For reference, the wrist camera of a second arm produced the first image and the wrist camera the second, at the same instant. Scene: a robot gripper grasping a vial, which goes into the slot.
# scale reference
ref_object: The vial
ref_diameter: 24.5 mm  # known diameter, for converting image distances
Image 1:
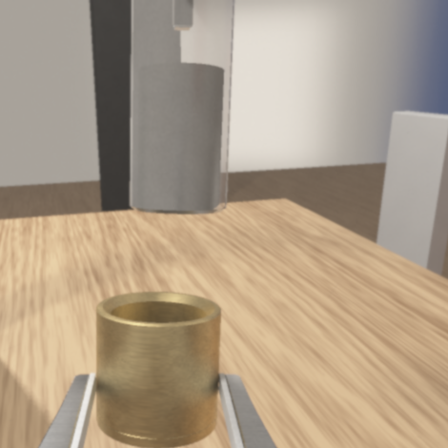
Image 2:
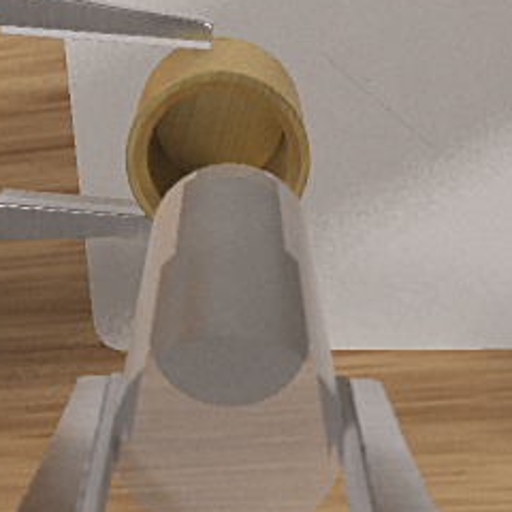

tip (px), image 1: (178, 210)
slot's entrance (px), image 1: (158, 306)
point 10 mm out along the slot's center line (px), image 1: (159, 268)
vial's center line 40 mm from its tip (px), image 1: (182, 44)
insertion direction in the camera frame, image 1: [-0.02, 0.98, 0.18]
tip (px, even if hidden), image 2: (230, 237)
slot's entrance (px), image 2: (217, 161)
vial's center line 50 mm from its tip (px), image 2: (228, 394)
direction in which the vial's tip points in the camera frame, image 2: [0.01, -0.25, 0.97]
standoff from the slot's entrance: 25 mm
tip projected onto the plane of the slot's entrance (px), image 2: (231, 186)
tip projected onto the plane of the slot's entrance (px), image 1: (175, 303)

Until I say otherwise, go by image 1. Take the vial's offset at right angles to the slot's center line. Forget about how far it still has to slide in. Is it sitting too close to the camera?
No

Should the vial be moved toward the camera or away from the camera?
toward the camera

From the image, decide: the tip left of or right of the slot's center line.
right

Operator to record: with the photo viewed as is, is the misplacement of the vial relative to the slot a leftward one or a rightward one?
Rightward

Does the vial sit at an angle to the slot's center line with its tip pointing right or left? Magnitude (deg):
0°
